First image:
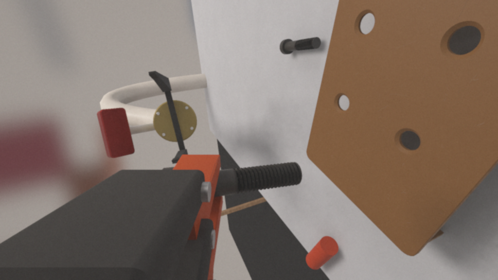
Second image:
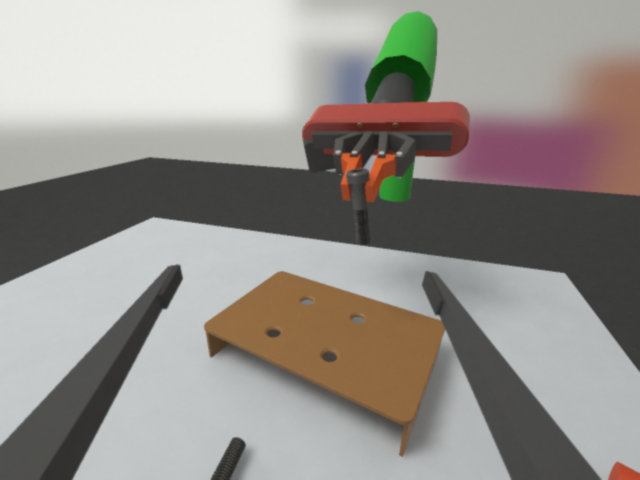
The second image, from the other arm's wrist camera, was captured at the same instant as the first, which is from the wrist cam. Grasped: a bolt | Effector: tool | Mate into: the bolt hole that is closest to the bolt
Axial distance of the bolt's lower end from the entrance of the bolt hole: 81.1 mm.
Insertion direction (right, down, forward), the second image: [-0.01, 0.91, 0.41]
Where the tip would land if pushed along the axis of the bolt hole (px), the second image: [357, 318]
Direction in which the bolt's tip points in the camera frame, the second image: [0.13, 0.90, 0.42]
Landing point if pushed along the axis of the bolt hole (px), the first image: [404, 140]
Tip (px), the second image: [363, 243]
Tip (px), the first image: [296, 173]
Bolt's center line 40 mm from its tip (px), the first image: [219, 183]
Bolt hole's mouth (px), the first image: [407, 141]

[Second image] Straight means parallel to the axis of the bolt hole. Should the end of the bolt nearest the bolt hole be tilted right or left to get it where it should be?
left
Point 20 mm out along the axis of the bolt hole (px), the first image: [384, 148]

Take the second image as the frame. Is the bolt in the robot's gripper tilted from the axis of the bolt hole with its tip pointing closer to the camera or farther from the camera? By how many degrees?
Farther, 2.6 deg

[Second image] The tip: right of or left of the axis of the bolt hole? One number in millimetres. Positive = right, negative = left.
-0.4
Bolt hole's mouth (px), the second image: [358, 317]

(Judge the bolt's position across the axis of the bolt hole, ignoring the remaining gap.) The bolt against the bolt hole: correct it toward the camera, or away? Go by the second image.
away
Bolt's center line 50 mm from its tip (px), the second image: [358, 188]

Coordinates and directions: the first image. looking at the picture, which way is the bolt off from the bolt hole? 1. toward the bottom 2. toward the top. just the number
2

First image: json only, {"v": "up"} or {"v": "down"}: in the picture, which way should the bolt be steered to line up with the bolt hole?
{"v": "down"}
